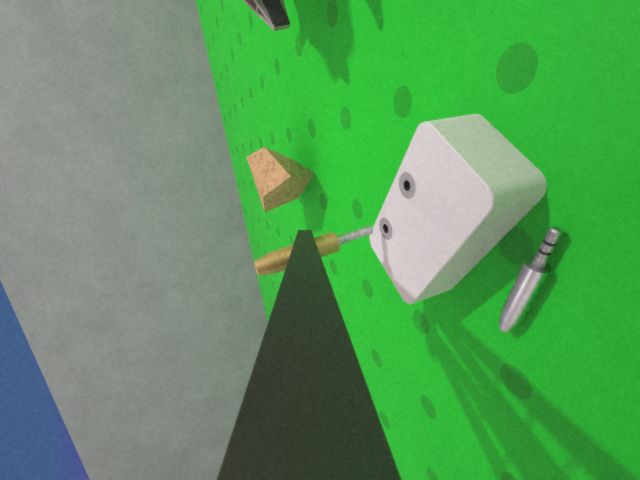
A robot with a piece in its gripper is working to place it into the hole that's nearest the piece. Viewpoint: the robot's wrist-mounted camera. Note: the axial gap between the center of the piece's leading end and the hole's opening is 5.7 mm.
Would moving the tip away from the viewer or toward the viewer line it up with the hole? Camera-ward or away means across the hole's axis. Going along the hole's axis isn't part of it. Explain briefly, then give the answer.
Tip at [371, 229], hole at [385, 228]
Gap along the axis ≈ 5.7 mm
Pushed straight in, it lands at [382, 226]
Its miss has a component of 2.7 px away from the viewer
Scale that way ≈ 1.17 px/mm
Offset = 2.7 / 1.17 = 2.3 mm
Answer: Toward
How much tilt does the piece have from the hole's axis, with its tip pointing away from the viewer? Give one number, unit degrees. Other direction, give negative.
-3
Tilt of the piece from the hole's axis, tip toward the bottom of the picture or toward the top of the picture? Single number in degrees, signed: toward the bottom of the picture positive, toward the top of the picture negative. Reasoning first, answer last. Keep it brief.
Tip at [371, 229]
50 mm back along its center line: [263, 266]
If it were straight, that would be at [262, 258]
The difference has a component of 7.3 px toward the bottom of the picture
At about 2.53 px/mm, that's 7.3 / 2.53 = 2.9 mm
Its tail end leans asin(2.9 / 50) = 3° that way, so its tip points toward the top of the picture
Answer: -3
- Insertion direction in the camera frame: [0.91, -0.24, 0.34]
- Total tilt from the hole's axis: 4°
